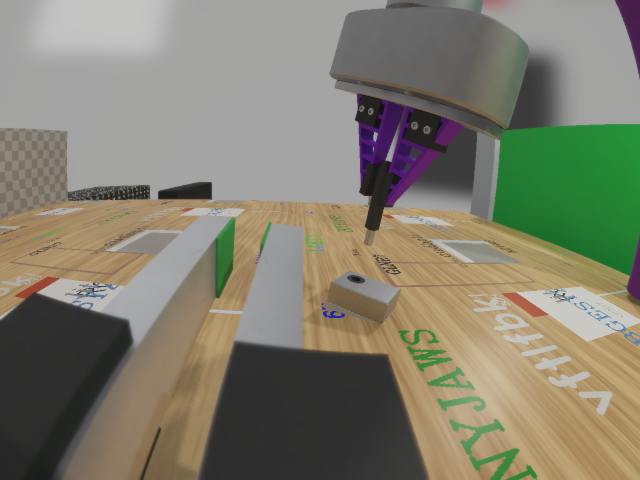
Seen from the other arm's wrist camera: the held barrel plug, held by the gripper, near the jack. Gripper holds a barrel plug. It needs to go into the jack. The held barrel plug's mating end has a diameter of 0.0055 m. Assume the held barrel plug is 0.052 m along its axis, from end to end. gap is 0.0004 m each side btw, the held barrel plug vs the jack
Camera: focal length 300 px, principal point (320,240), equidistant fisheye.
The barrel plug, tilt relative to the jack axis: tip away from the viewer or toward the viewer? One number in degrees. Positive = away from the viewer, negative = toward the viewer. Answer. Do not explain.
+1
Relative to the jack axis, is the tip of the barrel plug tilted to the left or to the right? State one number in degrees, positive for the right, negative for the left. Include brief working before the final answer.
Tip at (367,244)
50 mm back along its center line: (386,164)
If it were straight, that would be at (384,164)
The difference has a component of 1.9 px to the right
At about 1.72 px/mm, that's 1.9 / 1.72 = 1.1 mm
Its tail end leans asin(1.1 / 50) = 1° that way, so its tip points to the left
=> -1
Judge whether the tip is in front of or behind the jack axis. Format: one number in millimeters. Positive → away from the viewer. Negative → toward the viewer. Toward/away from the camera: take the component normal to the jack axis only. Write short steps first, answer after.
Tip at (367,244), jack at (356,279)
Gap along the axis ≈ 23.2 mm
Pushed straight in, it lands at (359,278)
Its miss has a component of 1.4 px away from the viewer
Scale that way ≈ 0.63 px/mm
Offset = 1.4 / 0.63 = 2.2 mm
=> +2.2
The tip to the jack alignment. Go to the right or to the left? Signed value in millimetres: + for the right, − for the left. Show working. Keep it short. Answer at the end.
Tip at (367,244), jack at (356,279)
Gap along the axis ≈ 23.2 mm
Pushed straight in, it lands at (359,278)
Its miss has a component of 3.5 px to the right
Scale that way ≈ 1.57 px/mm
Offset = 3.5 / 1.57 = 2.2 mm
=> -2.2
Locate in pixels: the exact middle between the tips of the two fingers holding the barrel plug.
(375,199)
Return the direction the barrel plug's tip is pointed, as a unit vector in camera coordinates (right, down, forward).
[-0.18, 0.93, 0.33]
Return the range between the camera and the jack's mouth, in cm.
19.1 cm
